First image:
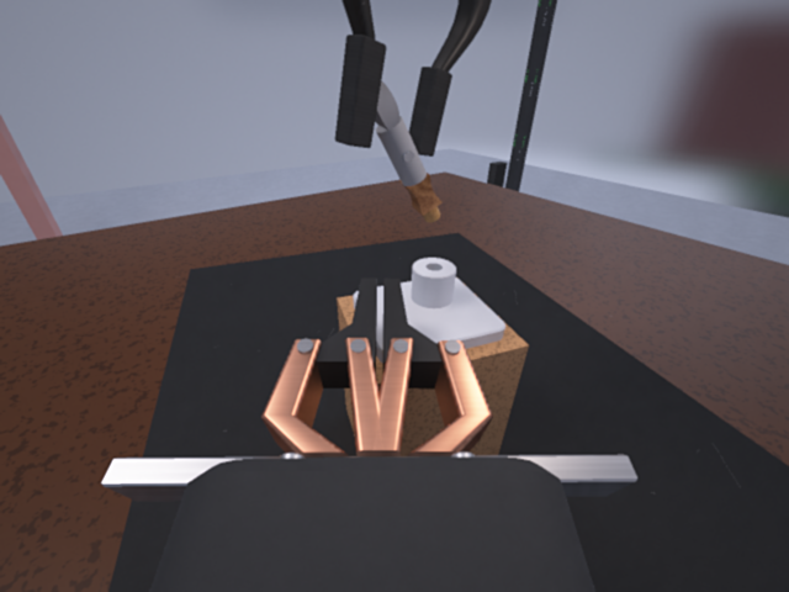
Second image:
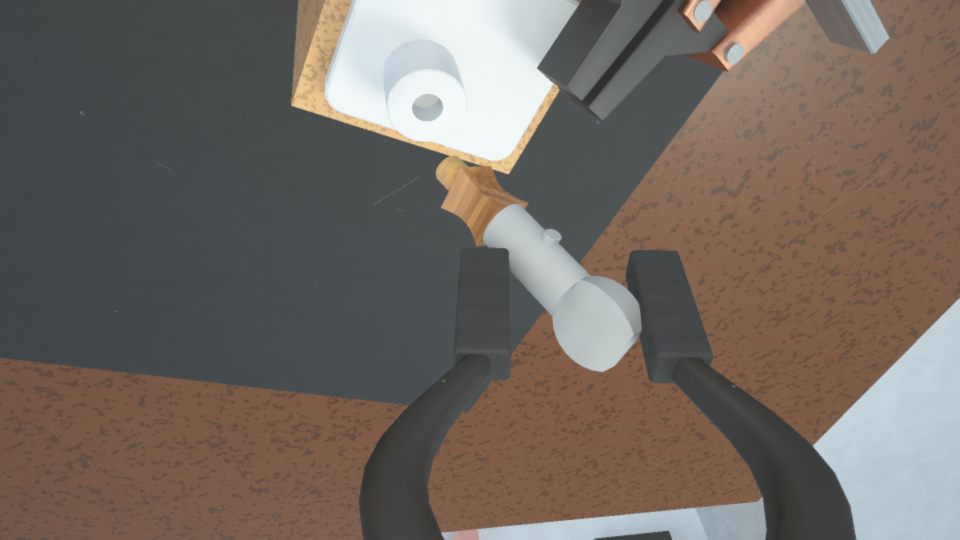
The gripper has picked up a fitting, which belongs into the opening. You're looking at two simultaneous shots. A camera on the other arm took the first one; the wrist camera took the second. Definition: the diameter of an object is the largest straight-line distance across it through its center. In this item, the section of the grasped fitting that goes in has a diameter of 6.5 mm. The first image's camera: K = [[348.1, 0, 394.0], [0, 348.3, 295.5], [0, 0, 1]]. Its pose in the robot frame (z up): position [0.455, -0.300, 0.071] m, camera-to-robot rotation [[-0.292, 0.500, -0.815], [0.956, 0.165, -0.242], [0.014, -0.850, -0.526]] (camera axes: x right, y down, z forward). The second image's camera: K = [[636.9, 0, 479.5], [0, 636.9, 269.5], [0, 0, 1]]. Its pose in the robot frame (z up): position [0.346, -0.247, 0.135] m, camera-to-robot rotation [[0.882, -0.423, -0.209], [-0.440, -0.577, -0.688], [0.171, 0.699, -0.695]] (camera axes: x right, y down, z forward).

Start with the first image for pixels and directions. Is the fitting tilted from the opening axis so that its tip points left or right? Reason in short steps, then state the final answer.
Tip at x=433, y=217
30 mm back along its center line: x=401, y=150
If it were straight, that would be at x=439, y=135
The difference has a component of 36.0 px left
At about 2.86 px/mm, that's 36.0 / 2.86 = 12.6 mm
Its tail end leans asin(12.6 / 30) = 25° that way, so its tip points right
Answer: right
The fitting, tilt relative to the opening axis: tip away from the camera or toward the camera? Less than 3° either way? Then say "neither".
away
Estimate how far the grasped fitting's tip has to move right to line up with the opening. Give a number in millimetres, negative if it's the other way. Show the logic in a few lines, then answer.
Tip at x=433, y=217, opening at x=434, y=266
Gap along the axis ≈ 22.1 mm
Pushed straight in, it lands at x=429, y=267
Its miss has a component of 4.8 px left
Scale that way ≈ 2.32 px/mm
Offset = 4.8 / 2.32 = 2.1 mm
Answer: 2.1
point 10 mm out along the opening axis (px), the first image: x=436, y=245
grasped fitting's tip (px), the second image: x=447, y=167
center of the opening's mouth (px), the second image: x=427, y=107
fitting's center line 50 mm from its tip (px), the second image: x=611, y=337
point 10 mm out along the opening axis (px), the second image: x=432, y=131
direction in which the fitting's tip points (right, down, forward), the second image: [-0.61, -0.68, 0.42]
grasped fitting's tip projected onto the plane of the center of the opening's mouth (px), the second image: x=434, y=112
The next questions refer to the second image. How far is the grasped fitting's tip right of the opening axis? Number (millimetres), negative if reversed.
1.4
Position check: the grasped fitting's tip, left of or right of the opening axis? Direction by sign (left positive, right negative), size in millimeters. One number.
-1.4
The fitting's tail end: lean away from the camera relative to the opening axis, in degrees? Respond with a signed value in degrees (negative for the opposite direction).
16
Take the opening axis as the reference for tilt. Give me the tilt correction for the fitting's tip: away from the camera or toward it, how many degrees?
Away from the camera, 16°
